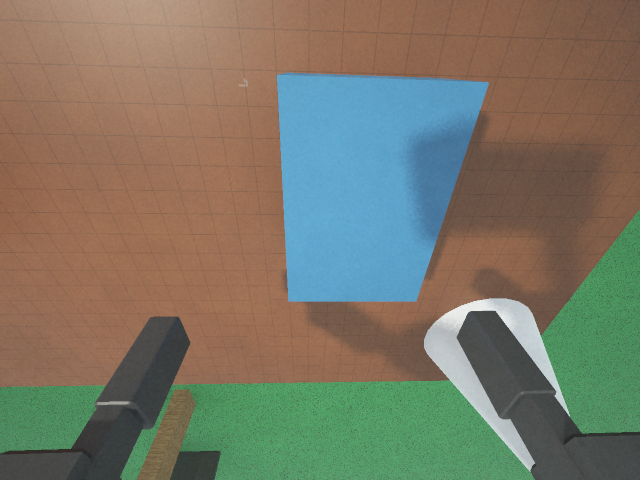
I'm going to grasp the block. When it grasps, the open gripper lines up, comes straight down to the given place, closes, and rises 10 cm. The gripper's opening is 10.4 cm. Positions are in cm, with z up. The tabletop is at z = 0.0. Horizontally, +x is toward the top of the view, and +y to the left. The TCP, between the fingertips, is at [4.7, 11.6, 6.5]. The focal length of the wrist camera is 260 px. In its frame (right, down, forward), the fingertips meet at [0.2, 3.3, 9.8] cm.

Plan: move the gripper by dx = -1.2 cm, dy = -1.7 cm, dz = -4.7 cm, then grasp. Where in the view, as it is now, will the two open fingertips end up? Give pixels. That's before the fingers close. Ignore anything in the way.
[257, 271] and [443, 269]

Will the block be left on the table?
No
